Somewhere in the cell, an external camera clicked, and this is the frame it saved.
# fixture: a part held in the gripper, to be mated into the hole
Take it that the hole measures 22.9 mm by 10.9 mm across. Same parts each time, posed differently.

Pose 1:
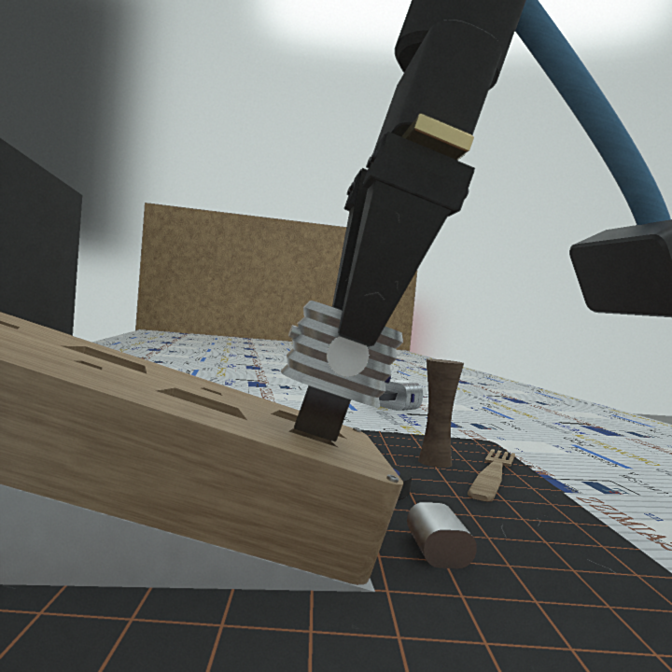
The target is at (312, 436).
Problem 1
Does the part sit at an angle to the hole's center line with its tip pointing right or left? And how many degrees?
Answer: 0 degrees
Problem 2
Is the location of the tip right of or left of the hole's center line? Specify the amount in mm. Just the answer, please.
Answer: 0.0 mm
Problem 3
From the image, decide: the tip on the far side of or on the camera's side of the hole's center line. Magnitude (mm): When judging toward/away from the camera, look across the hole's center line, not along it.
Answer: 0.0 mm
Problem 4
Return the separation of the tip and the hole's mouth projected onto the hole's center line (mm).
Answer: 1.6 mm

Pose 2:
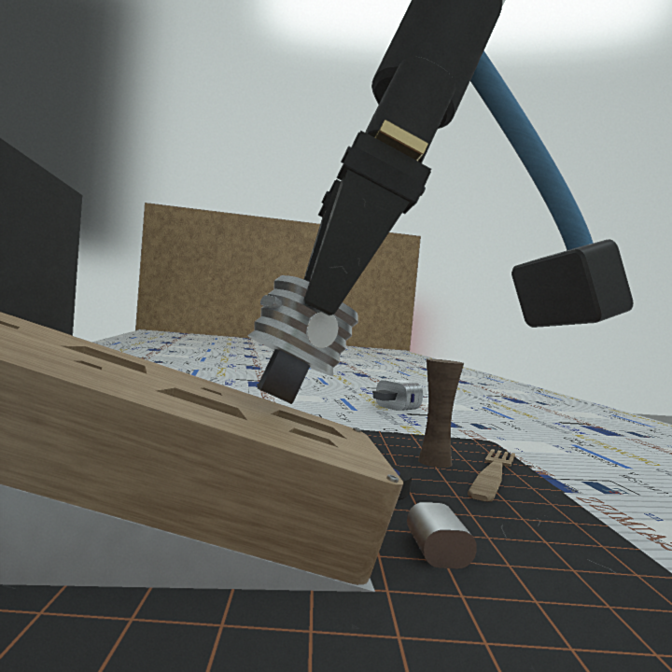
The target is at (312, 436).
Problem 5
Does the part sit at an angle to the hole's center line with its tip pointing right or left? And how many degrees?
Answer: left, 5 degrees
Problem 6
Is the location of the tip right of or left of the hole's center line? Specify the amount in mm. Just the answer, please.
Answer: left, 23.6 mm
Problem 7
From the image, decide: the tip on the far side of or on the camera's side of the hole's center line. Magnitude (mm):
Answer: far side, 24.0 mm
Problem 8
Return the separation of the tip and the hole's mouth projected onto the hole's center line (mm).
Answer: 7.4 mm

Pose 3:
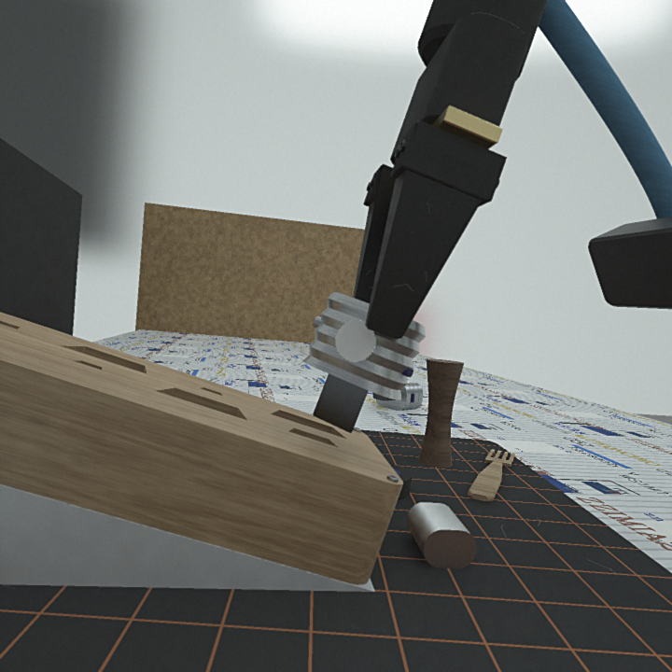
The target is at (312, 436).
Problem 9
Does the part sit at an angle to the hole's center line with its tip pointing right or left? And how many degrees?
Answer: left, 2 degrees
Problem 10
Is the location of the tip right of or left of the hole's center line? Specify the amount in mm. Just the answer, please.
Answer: right, 7.3 mm
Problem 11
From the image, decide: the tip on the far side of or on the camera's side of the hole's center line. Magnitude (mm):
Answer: far side, 1.8 mm
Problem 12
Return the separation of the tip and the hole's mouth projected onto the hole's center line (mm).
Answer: 8.1 mm

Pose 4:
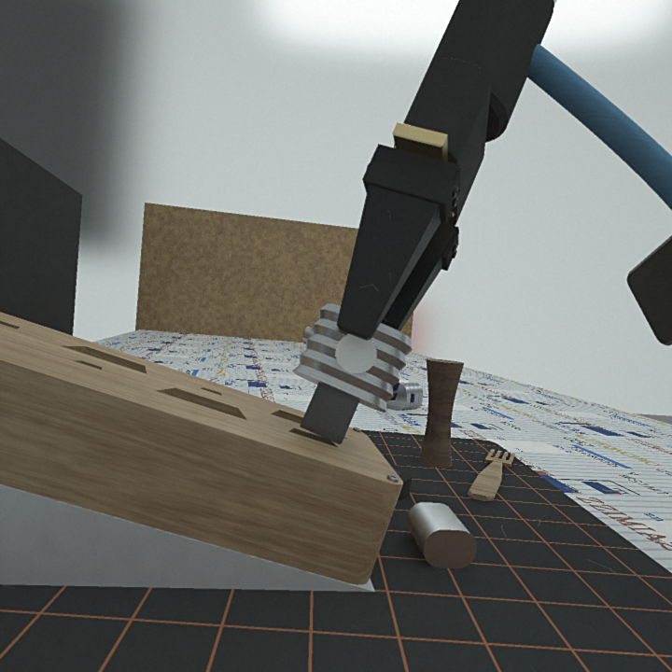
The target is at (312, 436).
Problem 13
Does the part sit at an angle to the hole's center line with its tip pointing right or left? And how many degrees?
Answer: left, 4 degrees
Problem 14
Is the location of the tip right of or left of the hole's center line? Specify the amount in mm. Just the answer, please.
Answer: right, 2.9 mm
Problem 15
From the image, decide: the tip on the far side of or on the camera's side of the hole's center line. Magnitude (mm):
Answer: far side, 0.7 mm
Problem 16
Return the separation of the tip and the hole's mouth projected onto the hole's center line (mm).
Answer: 1.3 mm

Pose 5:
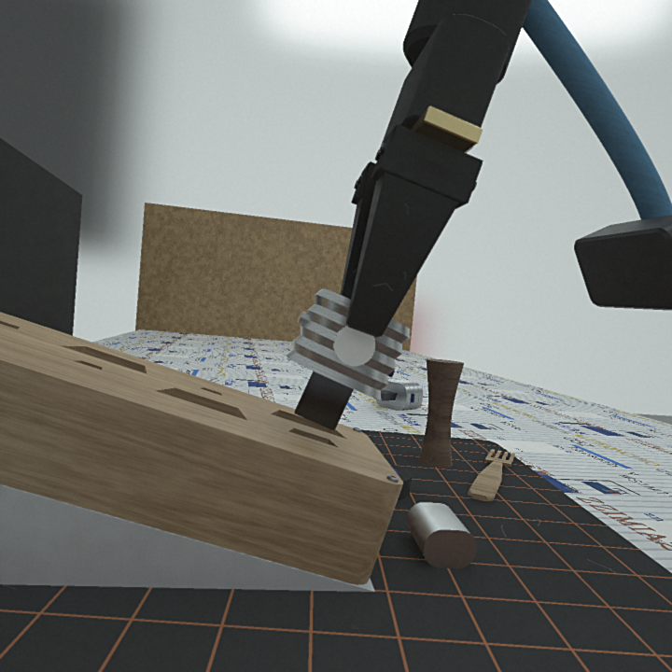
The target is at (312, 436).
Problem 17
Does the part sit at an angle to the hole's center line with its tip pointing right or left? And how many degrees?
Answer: left, 5 degrees
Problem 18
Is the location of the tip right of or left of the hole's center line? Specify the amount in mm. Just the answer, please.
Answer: left, 2.2 mm
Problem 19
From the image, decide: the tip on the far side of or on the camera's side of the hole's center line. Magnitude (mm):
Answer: far side, 2.0 mm
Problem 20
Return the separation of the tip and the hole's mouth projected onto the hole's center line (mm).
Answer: 6.5 mm
